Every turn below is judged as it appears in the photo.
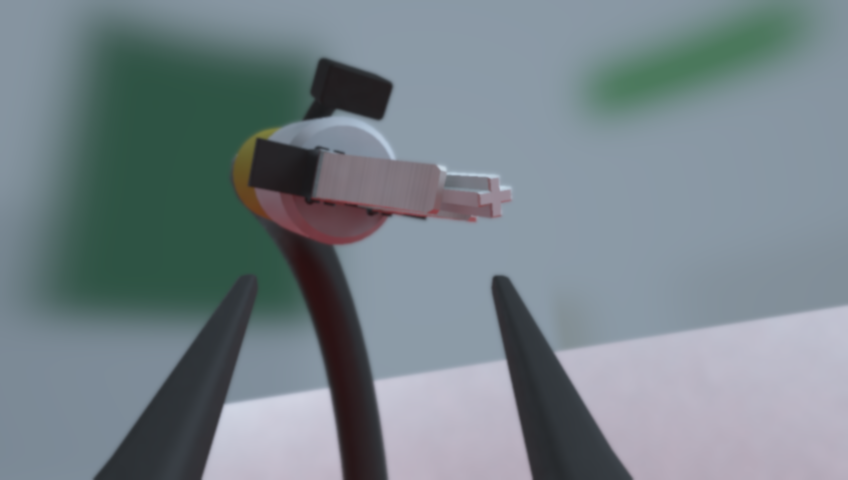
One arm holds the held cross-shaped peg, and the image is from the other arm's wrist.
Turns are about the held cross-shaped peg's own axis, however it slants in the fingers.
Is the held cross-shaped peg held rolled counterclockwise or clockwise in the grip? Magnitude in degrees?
counterclockwise, 18.7°

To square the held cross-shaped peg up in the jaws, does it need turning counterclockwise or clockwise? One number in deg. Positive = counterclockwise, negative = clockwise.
-18.7
